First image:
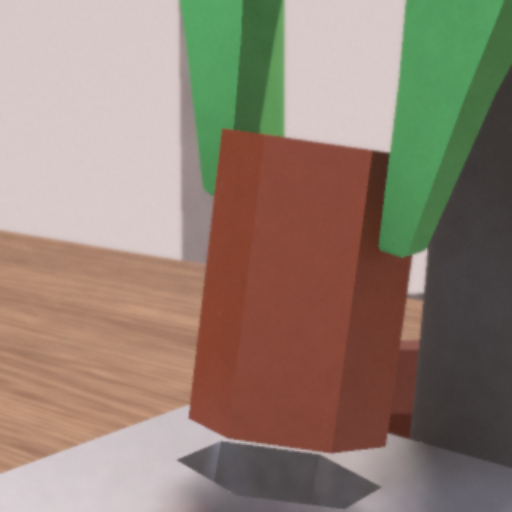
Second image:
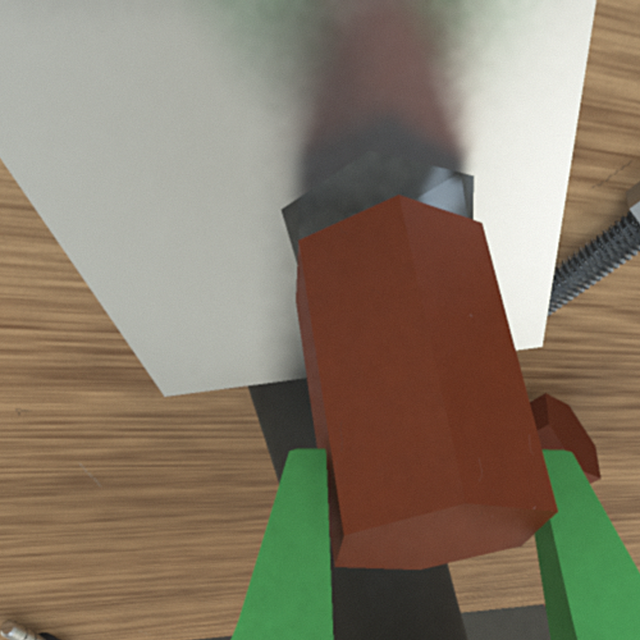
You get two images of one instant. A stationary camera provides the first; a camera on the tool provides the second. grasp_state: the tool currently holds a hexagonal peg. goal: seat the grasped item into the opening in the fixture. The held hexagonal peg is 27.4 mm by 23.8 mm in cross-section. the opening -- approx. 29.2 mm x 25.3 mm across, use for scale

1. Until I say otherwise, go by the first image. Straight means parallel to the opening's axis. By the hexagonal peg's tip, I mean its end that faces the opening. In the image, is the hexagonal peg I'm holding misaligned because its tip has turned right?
Yes
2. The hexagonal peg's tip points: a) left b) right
b
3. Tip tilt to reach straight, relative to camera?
6° away from the camera.
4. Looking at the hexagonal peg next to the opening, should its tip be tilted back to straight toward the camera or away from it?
Its tip should be tilted back away from the camera.
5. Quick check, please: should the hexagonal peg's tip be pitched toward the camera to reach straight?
No
